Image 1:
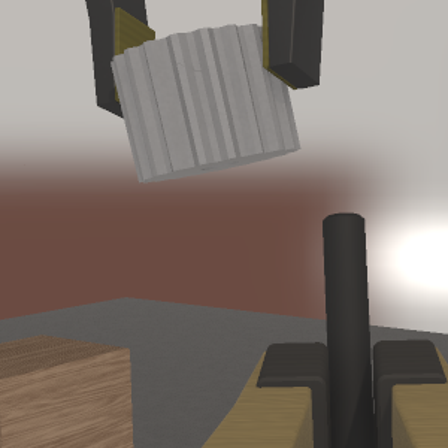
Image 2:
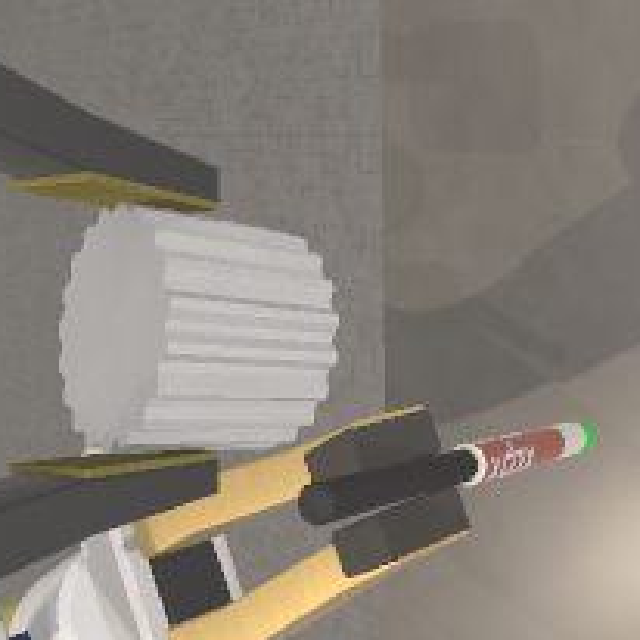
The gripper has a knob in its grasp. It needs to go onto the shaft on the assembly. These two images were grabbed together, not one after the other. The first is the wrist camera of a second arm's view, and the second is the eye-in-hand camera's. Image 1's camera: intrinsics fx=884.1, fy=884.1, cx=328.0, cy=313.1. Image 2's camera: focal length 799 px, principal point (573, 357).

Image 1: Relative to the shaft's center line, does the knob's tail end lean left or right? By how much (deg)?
10° left

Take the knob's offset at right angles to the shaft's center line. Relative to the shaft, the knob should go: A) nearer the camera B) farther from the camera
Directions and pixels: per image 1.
A

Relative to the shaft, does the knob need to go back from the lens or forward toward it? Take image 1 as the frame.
Forward toward the lens, 17 mm.

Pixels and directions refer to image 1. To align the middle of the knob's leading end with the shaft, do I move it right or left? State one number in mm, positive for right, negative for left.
23

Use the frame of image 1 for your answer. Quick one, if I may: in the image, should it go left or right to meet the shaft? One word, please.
right

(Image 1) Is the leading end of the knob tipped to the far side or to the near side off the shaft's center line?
Far side

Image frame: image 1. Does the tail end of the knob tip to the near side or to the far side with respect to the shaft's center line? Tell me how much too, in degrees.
14° to the near side
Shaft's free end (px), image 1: (343, 216)
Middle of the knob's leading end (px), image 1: (220, 165)
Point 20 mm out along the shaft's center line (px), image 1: (339, 111)
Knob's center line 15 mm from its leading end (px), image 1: (203, 91)
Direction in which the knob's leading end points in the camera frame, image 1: [0.21, 0.97, 0.13]
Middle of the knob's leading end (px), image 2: (273, 340)
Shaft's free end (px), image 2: (313, 504)
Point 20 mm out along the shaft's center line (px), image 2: (227, 526)
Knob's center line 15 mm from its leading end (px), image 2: (175, 332)
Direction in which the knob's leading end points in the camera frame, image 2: [0.61, 0.06, 0.79]
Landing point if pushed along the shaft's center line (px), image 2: (335, 342)
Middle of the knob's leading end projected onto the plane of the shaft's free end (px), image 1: (222, 239)

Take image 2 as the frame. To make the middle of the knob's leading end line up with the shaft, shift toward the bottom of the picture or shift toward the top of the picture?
Down
